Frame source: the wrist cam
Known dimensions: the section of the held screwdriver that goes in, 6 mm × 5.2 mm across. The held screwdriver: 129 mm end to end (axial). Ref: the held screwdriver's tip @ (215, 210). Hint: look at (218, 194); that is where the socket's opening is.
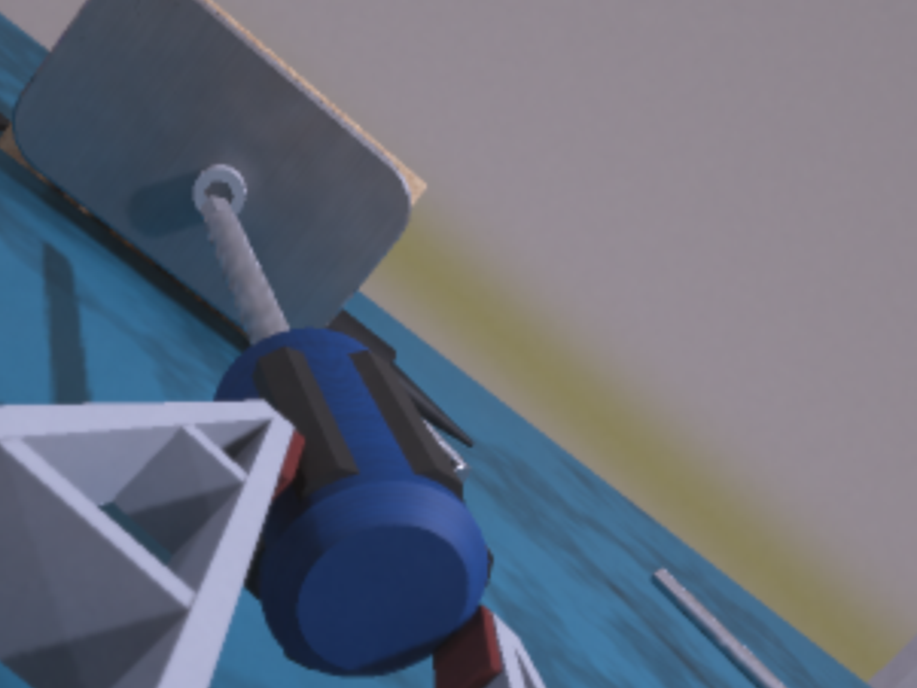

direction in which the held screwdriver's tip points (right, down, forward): [-0.25, -0.49, 0.84]
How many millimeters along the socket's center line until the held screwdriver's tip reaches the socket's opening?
Unclear when looking along the axis: roughly 25 to 53 mm. A side view would help.
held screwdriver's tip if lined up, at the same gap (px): (209, 216)
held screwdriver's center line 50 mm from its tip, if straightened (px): (196, 256)
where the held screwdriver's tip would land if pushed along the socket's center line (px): (224, 189)
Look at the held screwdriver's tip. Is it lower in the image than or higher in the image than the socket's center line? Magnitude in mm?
higher, 1.2 mm
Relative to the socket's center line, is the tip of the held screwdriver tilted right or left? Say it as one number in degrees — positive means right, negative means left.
-10
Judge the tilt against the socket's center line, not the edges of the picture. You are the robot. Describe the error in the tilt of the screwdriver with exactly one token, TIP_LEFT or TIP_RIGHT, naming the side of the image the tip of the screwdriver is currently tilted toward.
TIP_LEFT
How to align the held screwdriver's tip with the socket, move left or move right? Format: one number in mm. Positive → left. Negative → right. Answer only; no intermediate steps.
1.2
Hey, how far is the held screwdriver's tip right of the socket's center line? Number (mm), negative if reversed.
1.2
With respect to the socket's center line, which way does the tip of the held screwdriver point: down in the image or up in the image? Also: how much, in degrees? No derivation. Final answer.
up, 9°
